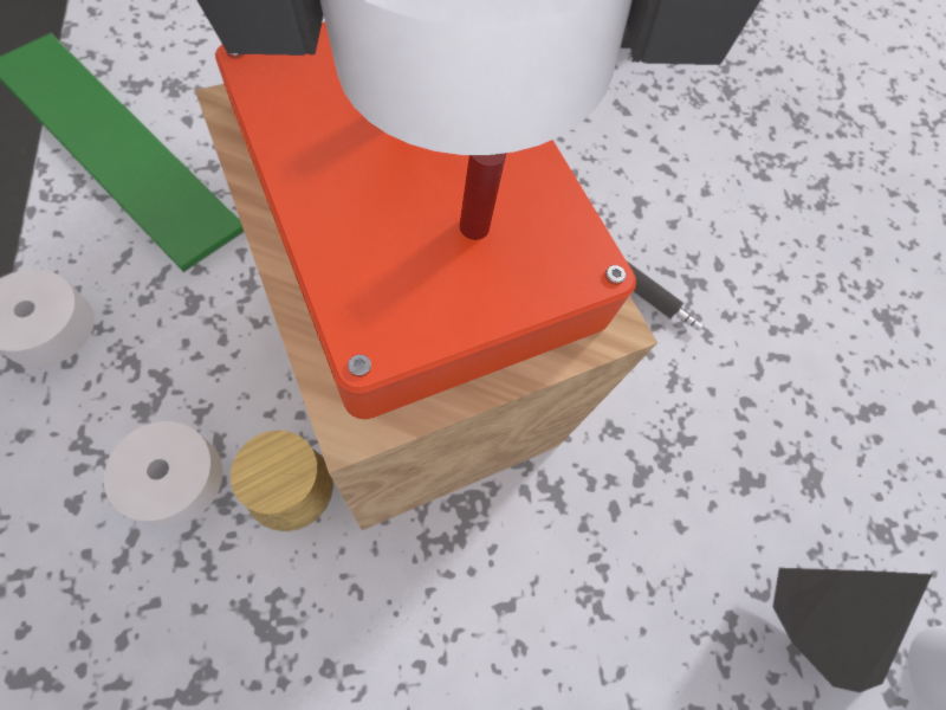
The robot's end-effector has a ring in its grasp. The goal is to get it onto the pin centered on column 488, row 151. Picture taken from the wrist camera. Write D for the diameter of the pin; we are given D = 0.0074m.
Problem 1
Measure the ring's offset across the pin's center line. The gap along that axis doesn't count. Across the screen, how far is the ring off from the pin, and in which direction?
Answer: 5 mm to the left

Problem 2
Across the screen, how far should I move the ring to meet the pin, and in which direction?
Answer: 5 mm to the right

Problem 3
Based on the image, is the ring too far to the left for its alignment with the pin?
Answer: Yes

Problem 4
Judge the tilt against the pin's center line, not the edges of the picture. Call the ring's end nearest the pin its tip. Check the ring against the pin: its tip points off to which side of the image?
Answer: Right

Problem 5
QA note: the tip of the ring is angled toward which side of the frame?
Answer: Right

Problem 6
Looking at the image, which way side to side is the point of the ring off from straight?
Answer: Right

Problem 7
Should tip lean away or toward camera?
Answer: away

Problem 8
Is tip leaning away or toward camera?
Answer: toward

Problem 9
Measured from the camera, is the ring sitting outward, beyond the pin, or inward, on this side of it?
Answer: Inward
